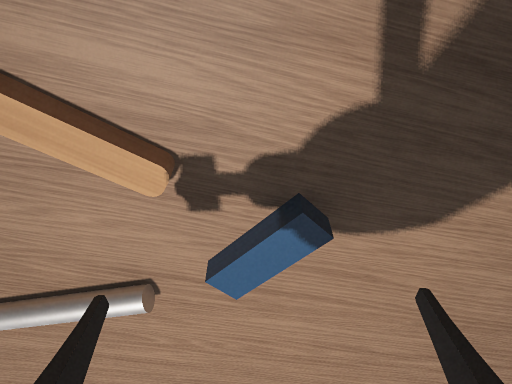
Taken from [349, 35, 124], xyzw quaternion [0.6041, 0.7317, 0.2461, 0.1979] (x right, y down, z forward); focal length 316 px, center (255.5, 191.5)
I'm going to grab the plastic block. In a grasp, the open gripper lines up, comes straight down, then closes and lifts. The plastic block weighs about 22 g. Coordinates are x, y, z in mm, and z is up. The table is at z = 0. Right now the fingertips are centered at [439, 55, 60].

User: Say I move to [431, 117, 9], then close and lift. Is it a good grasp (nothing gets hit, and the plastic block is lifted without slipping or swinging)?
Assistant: No
